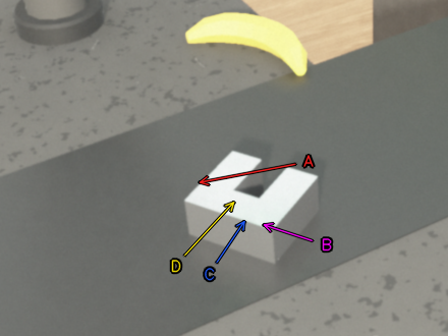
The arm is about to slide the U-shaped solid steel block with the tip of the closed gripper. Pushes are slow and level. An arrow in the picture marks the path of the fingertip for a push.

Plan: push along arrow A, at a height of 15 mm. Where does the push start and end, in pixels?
From [295, 164] to [200, 182]

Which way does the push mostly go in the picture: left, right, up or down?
left

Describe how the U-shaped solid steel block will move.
It slides, and turns counterclockwise by about 30° (seen from above).
